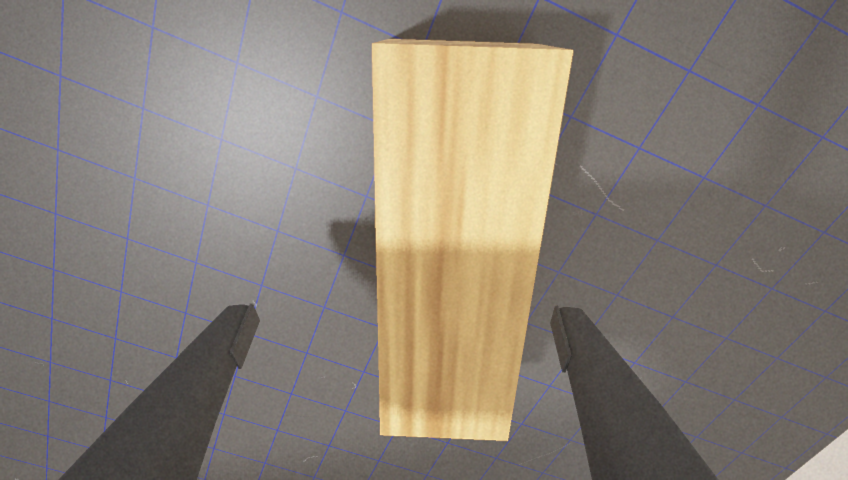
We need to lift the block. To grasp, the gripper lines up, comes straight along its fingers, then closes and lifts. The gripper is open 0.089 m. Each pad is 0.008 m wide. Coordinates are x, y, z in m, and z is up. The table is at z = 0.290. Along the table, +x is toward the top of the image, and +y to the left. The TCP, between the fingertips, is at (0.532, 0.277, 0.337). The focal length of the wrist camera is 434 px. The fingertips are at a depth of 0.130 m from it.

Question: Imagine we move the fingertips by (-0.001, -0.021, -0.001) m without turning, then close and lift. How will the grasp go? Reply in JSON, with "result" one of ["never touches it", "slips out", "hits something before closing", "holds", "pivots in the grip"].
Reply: {"result": "never touches it"}
